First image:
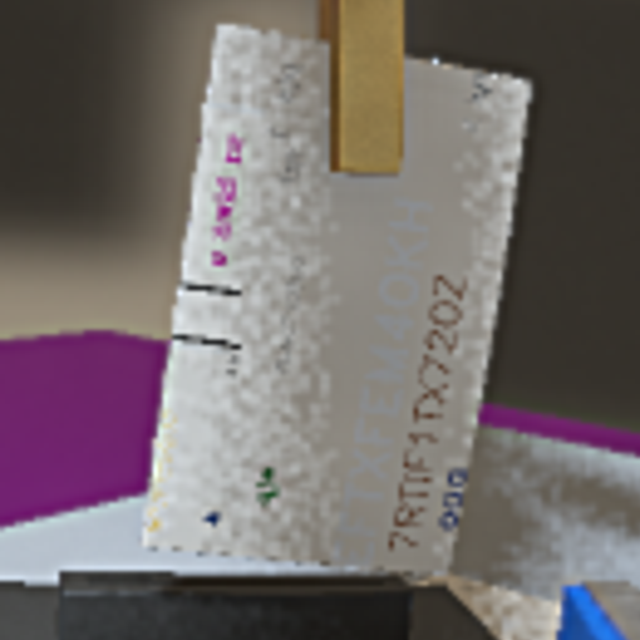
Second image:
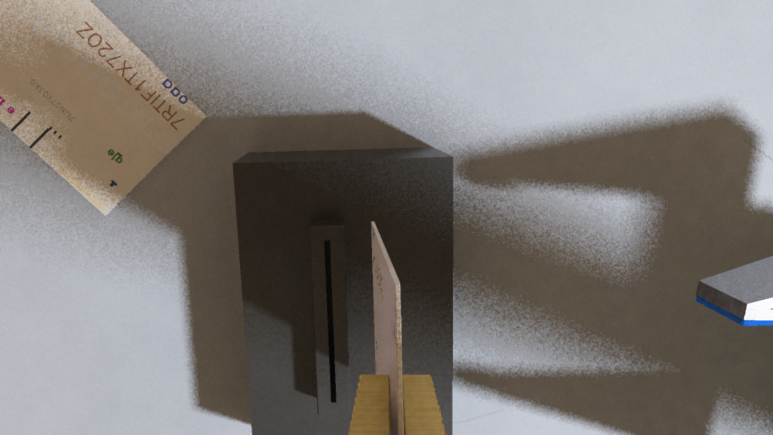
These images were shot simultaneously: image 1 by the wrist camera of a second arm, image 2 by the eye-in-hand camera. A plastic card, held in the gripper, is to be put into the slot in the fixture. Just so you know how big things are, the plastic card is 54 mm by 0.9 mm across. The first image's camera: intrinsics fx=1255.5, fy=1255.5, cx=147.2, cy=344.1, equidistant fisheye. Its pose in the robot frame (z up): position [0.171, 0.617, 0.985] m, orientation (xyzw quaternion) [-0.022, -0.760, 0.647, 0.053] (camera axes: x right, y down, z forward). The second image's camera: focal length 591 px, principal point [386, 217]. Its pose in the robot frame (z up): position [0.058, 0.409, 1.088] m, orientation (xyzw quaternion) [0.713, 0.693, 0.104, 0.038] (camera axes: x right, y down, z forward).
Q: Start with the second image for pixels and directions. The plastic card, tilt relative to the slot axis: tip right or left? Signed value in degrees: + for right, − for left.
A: +1
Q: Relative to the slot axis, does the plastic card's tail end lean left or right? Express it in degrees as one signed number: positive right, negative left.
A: -1
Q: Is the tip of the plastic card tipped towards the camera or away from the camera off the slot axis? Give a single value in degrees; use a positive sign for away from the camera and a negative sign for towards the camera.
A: +5
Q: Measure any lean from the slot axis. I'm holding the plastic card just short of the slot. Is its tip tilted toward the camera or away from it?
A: Away from the camera.
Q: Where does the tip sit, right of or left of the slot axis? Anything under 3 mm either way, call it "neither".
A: right
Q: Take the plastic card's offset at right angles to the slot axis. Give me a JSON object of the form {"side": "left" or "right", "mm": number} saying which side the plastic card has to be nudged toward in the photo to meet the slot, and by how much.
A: {"side": "left", "mm": 14.4}
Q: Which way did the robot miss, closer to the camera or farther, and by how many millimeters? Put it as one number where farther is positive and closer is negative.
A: -6.4 mm
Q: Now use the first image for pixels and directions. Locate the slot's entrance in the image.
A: [237, 582]
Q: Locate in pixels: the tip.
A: [298, 562]
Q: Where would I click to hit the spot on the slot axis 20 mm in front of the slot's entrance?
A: [245, 475]
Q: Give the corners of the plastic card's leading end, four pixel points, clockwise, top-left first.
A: [148, 546], [437, 574], [439, 575], [149, 548]
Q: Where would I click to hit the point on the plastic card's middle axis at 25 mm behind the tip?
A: [323, 418]
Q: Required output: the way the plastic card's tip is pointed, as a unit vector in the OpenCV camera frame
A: [-0.14, 0.98, 0.12]
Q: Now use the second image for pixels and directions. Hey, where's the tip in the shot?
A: [375, 309]
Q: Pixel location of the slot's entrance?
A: [330, 323]
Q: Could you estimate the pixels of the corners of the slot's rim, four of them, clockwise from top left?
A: [324, 242], [330, 241], [336, 400], [330, 401]
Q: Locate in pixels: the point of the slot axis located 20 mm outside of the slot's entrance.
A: [330, 349]
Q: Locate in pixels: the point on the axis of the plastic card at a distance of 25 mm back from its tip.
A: [379, 334]
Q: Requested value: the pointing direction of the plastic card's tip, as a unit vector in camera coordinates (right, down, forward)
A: [-0.07, -0.11, 0.99]
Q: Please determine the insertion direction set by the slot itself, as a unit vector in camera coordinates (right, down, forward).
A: [-0.09, -0.20, 0.98]
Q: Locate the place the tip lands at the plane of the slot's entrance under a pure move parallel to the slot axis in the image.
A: [373, 299]
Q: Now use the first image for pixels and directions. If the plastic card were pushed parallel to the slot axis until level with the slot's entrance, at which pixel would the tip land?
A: [293, 609]
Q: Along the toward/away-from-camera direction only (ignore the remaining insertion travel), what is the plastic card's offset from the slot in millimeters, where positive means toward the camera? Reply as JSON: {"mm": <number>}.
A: {"mm": 11.9}
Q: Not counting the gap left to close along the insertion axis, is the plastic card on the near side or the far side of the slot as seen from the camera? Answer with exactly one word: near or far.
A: near
